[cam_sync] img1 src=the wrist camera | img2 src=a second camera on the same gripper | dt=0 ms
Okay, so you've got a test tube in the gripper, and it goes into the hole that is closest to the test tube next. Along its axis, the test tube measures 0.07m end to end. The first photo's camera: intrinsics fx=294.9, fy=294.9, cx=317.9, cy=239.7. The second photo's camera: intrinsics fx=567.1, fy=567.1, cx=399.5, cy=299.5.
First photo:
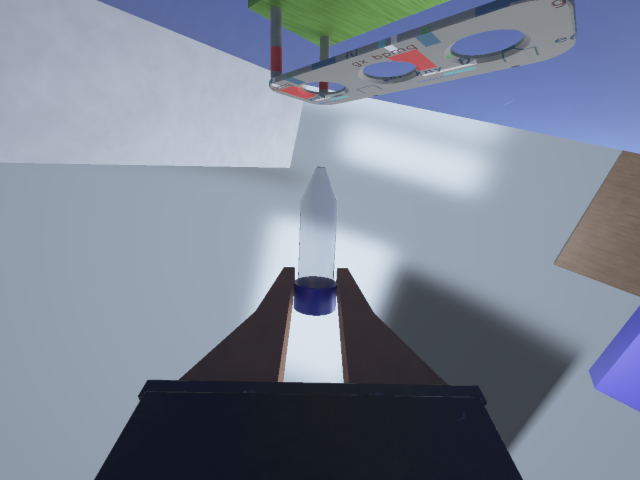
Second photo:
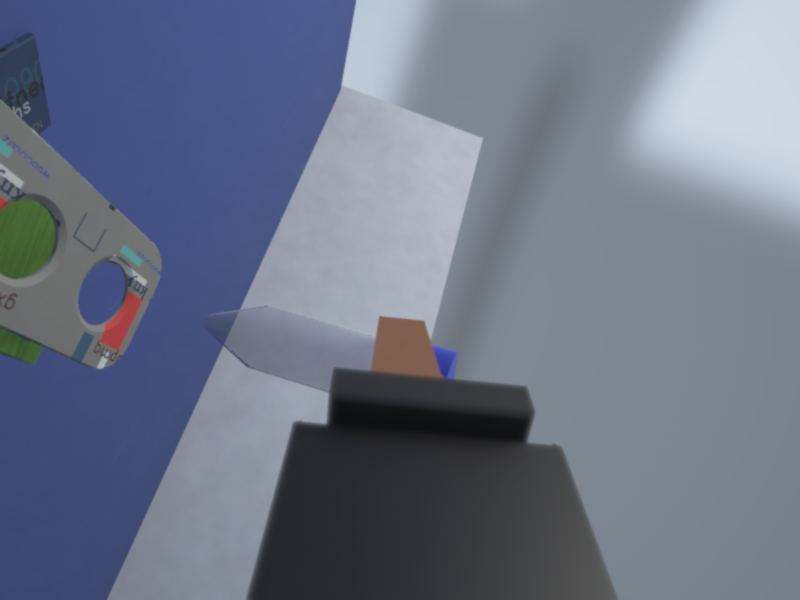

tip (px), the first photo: [320, 167]
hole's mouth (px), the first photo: [323, 90]
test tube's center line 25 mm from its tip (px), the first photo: [318, 219]
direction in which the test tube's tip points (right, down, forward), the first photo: [0.04, -0.98, -0.17]
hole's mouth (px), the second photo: [107, 294]
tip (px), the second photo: [208, 321]
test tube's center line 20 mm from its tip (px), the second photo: [272, 340]
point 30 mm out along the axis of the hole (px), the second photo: [196, 317]
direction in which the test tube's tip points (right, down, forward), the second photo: [-0.95, -0.25, 0.21]
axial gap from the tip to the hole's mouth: 33.9 mm
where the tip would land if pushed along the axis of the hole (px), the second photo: [107, 295]
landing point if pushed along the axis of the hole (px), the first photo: [322, 90]

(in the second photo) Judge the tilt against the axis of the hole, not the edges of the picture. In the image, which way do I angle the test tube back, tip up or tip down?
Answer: Tip down
